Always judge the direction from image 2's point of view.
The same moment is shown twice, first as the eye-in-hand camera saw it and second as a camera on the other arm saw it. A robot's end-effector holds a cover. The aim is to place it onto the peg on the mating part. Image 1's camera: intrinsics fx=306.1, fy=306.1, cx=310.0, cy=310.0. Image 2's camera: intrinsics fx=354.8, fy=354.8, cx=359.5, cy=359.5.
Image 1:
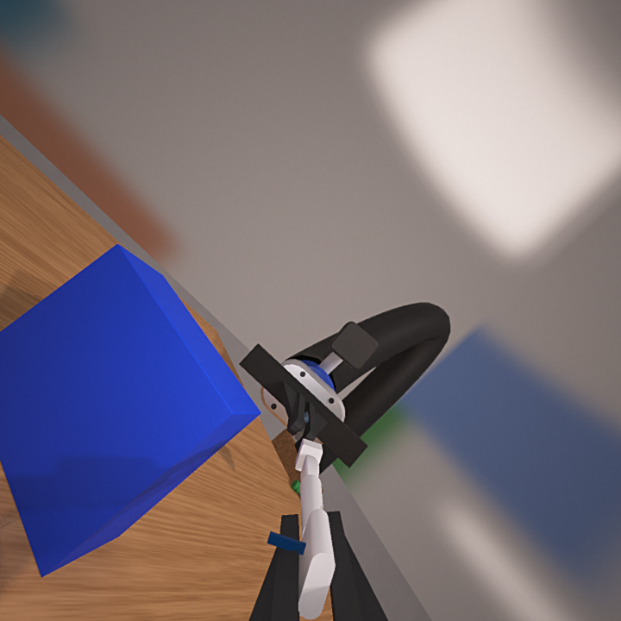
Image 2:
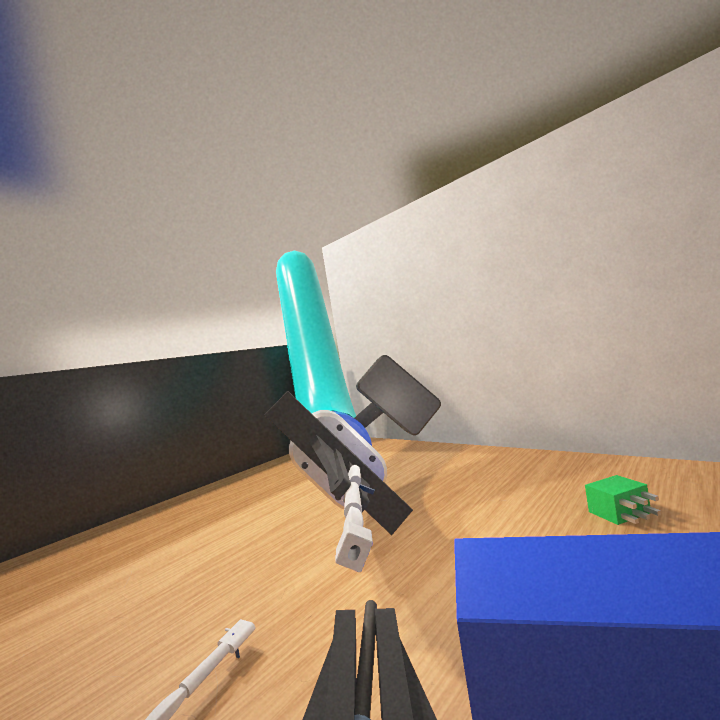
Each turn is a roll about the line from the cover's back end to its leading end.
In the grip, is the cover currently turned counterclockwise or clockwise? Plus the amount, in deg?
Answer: 21 deg counterclockwise
